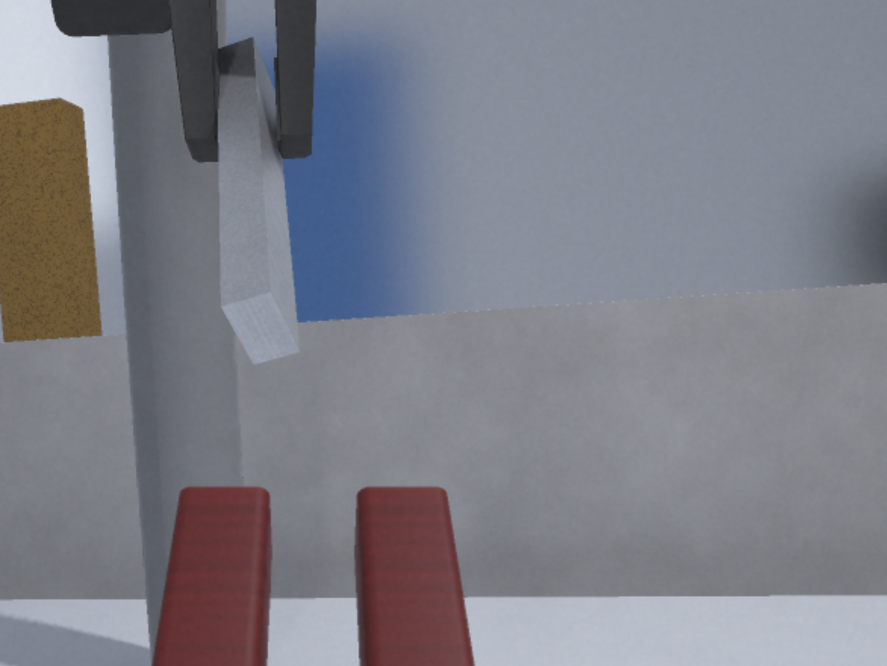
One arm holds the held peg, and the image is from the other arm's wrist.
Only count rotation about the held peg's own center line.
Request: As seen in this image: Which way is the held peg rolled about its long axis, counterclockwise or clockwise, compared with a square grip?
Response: Counterclockwise
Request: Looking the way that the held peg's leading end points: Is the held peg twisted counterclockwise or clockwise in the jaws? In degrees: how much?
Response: Clockwise, 17°
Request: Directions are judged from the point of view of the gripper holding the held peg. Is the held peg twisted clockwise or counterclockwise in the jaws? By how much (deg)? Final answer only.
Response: Clockwise, 17°
